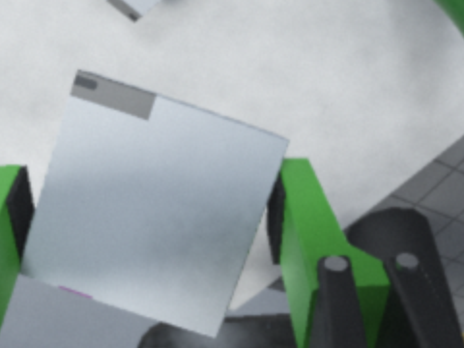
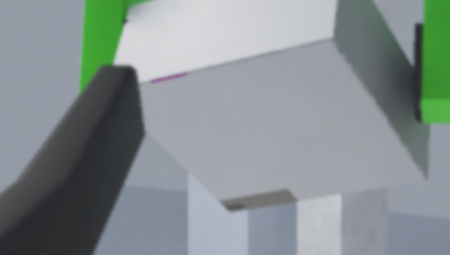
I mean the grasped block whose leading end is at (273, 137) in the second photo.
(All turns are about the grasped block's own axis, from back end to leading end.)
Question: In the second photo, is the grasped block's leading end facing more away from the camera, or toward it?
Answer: toward
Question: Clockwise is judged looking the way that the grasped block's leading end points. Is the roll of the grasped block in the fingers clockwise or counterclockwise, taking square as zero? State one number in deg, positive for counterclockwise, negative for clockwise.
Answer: -20
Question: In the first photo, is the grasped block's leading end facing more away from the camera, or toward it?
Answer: away
